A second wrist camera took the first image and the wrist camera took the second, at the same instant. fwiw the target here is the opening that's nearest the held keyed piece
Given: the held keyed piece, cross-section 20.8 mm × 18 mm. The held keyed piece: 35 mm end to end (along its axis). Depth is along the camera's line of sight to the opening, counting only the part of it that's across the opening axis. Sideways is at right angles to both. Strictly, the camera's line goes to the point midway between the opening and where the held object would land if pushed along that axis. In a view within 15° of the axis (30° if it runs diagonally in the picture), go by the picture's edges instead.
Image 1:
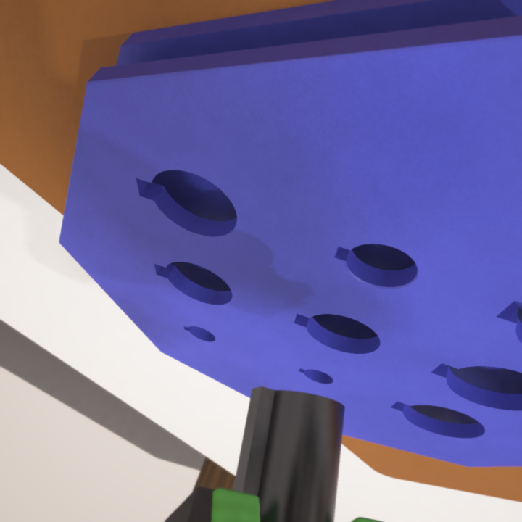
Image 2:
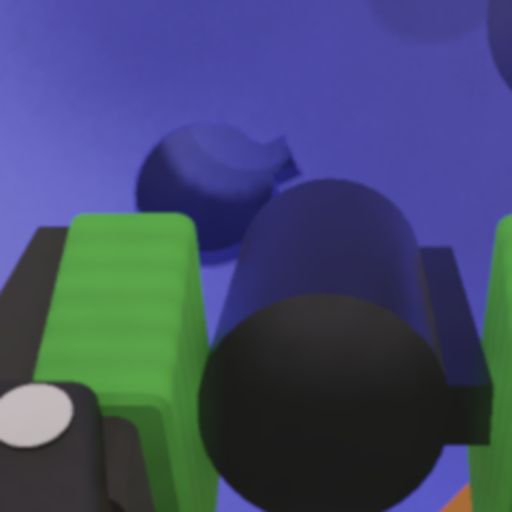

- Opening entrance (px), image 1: (380, 267)
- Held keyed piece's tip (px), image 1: (303, 401)
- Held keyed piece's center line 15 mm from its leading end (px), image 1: (294, 474)
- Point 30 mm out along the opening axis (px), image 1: (355, 368)
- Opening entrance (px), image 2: (208, 197)
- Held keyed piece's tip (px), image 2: (330, 269)
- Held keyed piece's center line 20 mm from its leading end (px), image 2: (326, 340)
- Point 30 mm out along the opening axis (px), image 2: (232, 270)
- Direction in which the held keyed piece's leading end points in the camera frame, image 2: [0.02, -0.41, 0.91]
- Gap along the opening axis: 41.6 mm
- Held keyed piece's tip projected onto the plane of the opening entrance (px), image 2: (273, 168)
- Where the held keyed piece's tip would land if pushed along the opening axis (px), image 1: (347, 256)
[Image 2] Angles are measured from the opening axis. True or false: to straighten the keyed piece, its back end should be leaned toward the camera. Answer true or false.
false
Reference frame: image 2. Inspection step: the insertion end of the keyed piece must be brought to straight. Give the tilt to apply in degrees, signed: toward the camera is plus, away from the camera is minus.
6°
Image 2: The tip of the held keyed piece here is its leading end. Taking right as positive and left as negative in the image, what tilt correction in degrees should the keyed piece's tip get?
-10°
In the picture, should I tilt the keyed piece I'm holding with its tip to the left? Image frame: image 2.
Yes
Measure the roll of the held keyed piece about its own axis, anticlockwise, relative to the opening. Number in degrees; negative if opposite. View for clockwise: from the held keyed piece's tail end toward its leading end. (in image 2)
-24
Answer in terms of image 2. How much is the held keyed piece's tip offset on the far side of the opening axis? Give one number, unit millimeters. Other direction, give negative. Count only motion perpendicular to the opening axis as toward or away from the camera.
-0.1
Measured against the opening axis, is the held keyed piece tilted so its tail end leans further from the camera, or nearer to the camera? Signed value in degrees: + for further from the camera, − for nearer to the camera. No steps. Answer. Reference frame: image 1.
7
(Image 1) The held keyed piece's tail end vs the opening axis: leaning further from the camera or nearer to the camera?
Further
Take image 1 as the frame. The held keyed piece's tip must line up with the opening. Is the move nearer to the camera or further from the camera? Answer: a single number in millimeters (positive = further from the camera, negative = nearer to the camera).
1.3
